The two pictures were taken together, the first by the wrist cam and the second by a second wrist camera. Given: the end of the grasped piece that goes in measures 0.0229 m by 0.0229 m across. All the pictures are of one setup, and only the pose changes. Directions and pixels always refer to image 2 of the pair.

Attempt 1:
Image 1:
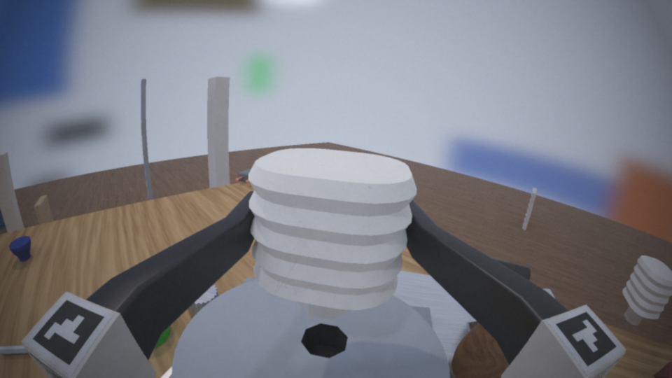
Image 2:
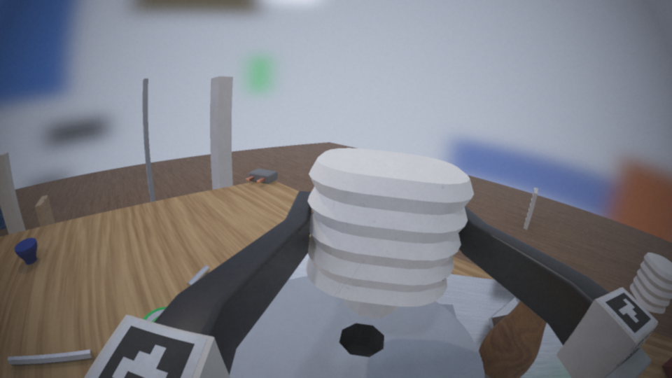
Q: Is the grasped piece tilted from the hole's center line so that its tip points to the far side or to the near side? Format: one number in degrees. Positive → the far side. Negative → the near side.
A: -0.4

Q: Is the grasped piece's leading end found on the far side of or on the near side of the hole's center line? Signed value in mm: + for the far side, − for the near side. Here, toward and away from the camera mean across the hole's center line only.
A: -6

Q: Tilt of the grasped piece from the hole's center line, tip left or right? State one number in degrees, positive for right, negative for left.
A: 0.0

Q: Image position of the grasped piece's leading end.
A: [370, 300]

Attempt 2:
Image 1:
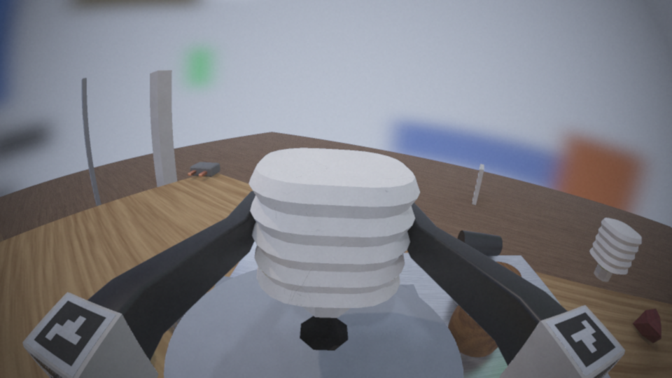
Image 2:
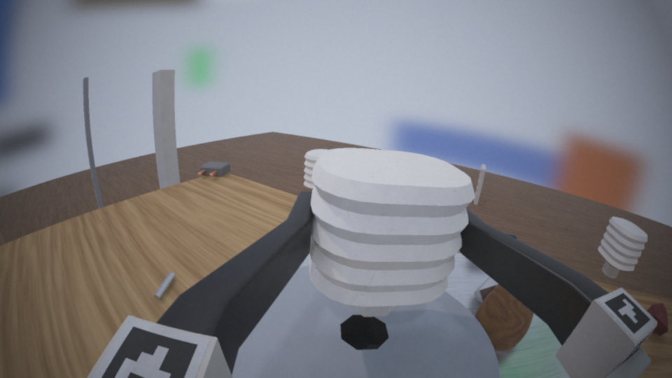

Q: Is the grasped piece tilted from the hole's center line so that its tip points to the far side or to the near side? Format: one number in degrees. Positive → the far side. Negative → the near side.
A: 0.0

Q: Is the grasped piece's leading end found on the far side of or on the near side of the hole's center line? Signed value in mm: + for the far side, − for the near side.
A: 0

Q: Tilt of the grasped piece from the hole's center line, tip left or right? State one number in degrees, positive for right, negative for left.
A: 0.0

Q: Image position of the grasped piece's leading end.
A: [371, 298]

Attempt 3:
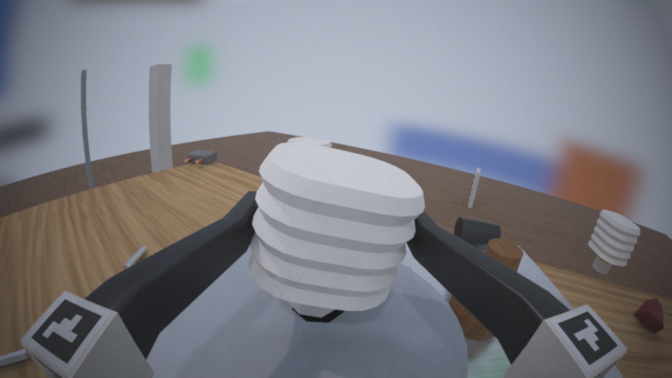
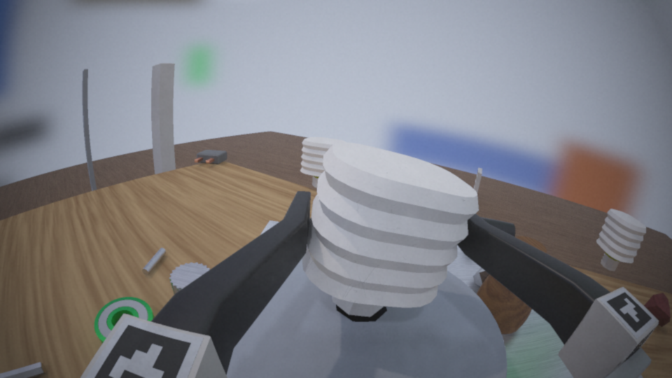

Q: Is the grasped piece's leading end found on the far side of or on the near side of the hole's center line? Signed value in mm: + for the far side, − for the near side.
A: -4

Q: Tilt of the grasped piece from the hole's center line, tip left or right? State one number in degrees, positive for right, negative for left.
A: -7.9

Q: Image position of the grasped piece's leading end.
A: [356, 297]

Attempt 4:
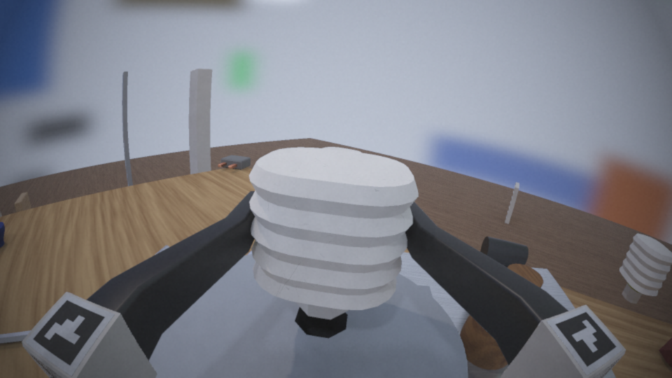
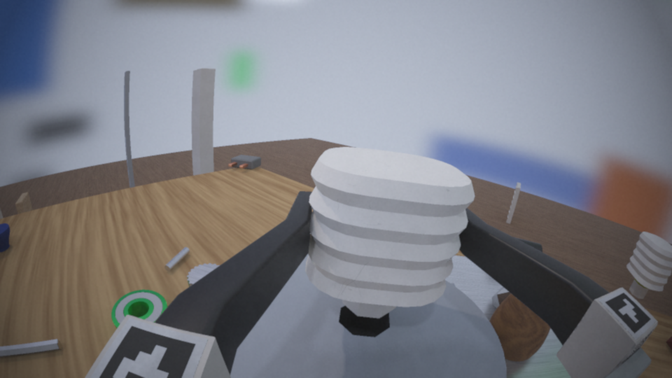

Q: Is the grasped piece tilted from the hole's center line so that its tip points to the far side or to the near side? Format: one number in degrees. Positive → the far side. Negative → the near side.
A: 0.0

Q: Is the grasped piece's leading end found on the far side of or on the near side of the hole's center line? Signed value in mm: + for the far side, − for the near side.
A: 0

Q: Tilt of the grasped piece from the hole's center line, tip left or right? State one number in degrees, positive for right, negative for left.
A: -0.3

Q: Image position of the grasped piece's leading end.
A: [368, 299]
